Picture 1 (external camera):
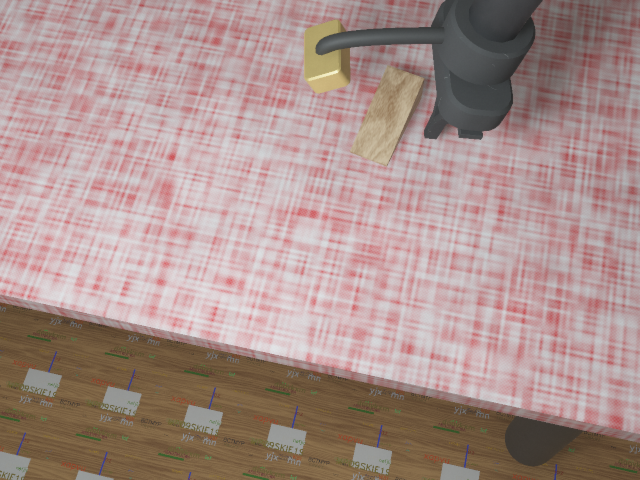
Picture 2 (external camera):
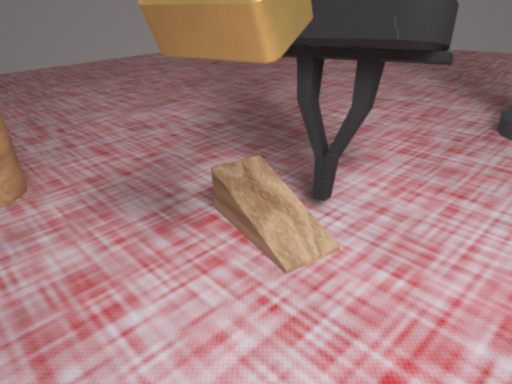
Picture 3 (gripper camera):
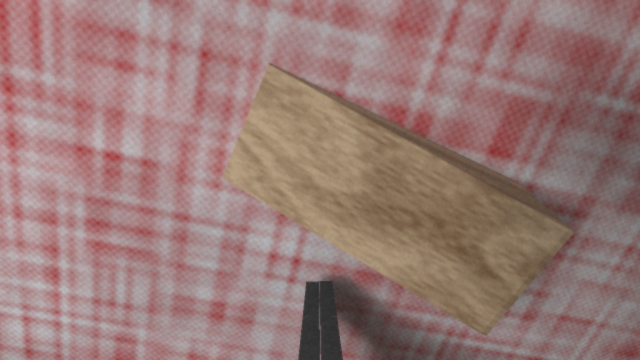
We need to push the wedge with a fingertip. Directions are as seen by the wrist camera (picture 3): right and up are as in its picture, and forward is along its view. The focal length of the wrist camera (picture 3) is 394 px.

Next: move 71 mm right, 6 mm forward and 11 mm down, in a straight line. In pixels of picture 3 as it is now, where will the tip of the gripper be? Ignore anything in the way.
(506, 316)

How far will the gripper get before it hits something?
All the way

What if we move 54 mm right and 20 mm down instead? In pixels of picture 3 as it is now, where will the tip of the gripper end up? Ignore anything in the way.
(467, 347)

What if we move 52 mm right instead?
(462, 292)

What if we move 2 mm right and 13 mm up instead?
(323, 257)
